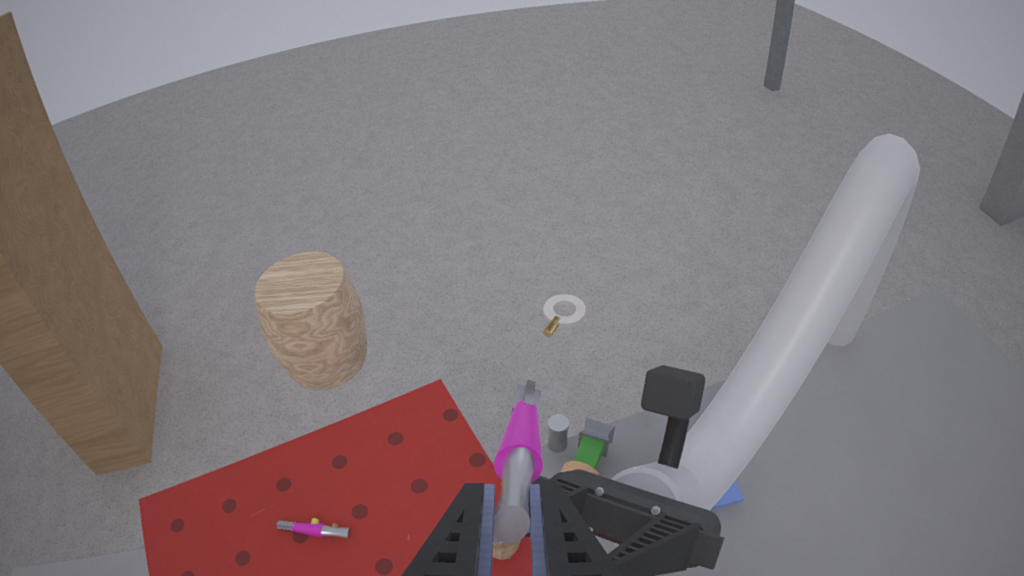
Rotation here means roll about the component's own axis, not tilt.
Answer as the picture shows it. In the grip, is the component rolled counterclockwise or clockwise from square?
Clockwise

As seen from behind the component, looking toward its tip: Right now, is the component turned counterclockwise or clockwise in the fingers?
Clockwise
